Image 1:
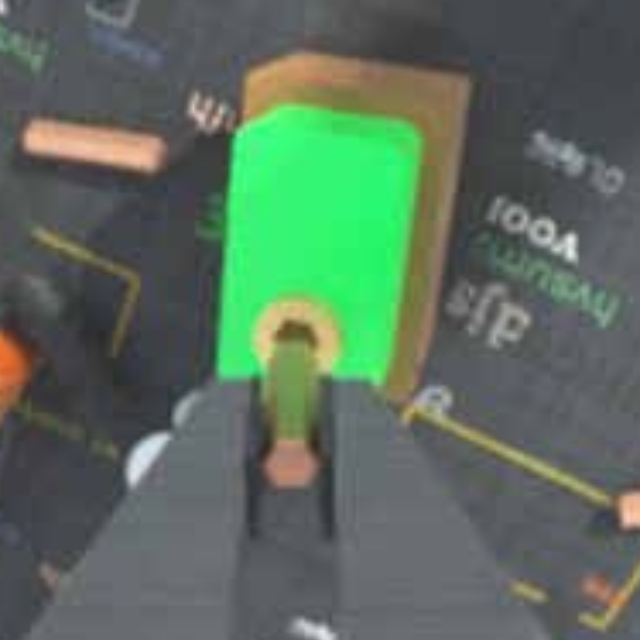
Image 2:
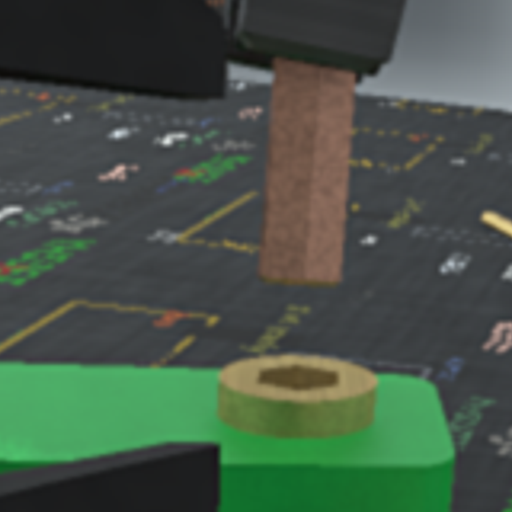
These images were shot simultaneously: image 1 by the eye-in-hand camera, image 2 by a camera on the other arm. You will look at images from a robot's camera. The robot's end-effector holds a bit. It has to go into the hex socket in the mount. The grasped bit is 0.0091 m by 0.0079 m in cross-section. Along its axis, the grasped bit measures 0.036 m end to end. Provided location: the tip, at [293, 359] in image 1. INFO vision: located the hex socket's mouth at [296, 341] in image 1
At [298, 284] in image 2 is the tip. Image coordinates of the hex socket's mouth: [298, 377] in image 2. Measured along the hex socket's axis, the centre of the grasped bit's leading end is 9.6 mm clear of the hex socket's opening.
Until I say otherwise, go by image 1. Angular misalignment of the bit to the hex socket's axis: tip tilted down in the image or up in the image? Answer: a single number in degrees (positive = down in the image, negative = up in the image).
-2
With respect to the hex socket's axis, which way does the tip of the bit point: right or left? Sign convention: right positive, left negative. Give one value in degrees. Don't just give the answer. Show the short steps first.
Tip at [293, 359]
30 mm back along its center line: [291, 445]
If it were straight, that would be at [245, 436]
The difference has a component of 44.8 px right
At about 6.49 px/mm, that's 44.8 / 6.49 = 6.9 mm
Its back end leans asin(6.9 / 30) = 13° that way, so its tip points left
=> -13
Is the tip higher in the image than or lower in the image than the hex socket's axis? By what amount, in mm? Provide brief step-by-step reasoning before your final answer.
Tip at [293, 359], hex socket at [296, 341]
Gap along the axis ≈ 9.6 mm
Pushed straight in, it lands at [306, 340]
Its miss has a component of 2.2 px up in the image
Scale that way ≈ 5.07 px/mm
Offset = 2.2 / 5.07 = 0.4 mm
=> Higher, 0.4 mm
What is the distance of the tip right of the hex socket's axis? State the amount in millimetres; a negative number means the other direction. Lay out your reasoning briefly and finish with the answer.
Tip at [293, 359], hex socket at [296, 341]
Gap along the axis ≈ 9.6 mm
Pushed straight in, it lands at [306, 340]
Its miss has a component of 10.1 px right
Scale that way ≈ 5.31 px/mm
Offset = 10.1 / 5.31 = 1.9 mm
=> 1.9
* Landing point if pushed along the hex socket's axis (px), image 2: [292, 372]
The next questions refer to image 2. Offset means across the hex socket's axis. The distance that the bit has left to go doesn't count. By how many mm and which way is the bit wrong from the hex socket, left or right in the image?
0.7 mm left
